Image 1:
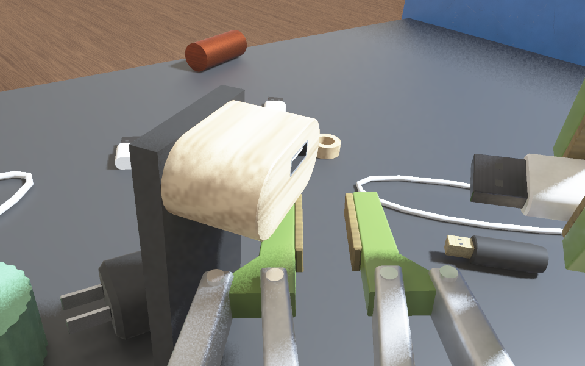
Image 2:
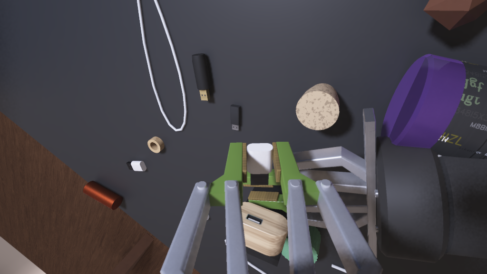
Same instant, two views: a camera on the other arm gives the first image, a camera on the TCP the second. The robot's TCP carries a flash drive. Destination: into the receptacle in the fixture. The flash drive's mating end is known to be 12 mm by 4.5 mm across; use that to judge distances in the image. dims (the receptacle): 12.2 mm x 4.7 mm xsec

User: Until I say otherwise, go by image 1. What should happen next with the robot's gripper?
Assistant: Tilt the flash drive's tail end 6.8 deg down in the image and 3.4 deg closer to the camera, pivoting on its tip. Turn it 22.4 deg clockwise, as seen from its tail end. Move the flash drive 6 mm down in the image and 3 mm farther from the camera. Then slide it straight in.
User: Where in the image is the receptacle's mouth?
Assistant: (299, 157)
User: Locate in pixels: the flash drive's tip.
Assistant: (472, 177)
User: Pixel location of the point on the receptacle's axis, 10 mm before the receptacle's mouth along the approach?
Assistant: (333, 166)
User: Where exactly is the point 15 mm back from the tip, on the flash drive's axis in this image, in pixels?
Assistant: (537, 185)
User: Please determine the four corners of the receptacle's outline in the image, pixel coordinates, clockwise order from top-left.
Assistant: (307, 141), (305, 155), (290, 175), (291, 159)
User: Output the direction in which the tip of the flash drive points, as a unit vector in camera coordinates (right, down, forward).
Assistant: [-0.97, -0.13, 0.22]
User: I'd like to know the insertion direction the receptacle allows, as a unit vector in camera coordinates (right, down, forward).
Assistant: [-0.93, -0.25, 0.27]
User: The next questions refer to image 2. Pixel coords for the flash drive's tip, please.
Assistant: (259, 183)
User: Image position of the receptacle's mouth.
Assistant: (254, 219)
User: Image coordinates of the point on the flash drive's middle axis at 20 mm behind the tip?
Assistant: (259, 160)
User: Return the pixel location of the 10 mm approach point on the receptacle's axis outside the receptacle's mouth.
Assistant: (256, 210)
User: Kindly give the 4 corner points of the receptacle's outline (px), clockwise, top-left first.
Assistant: (248, 214), (262, 219), (260, 224), (246, 218)
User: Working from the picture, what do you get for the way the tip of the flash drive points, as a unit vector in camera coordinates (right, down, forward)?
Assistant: [0.02, 0.83, 0.56]
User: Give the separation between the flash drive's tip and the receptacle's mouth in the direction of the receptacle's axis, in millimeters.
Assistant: 45
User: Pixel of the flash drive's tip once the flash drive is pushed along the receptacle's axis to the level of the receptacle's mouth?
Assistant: (251, 225)
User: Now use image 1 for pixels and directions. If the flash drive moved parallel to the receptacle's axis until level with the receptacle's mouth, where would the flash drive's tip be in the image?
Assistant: (301, 136)
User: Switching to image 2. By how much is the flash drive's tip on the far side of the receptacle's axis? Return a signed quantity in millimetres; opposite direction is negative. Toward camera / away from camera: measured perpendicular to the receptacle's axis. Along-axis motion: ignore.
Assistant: -6
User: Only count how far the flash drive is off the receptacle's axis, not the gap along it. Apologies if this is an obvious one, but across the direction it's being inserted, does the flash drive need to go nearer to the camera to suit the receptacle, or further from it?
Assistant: further
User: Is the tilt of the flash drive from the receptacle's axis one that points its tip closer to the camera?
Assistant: No
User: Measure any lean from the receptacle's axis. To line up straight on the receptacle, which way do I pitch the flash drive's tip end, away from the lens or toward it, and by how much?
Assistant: Toward the lens, 3.0°
